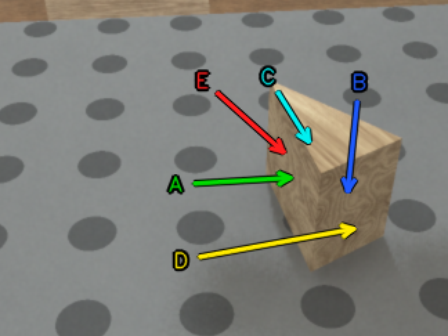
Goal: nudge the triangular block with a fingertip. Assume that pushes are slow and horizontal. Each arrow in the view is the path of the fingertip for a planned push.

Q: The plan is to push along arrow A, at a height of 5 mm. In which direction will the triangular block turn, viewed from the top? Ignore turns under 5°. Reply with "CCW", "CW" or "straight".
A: CW

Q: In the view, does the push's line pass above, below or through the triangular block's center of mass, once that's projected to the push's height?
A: Above it

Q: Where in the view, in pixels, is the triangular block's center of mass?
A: [323, 178]

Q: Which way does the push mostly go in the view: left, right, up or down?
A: right
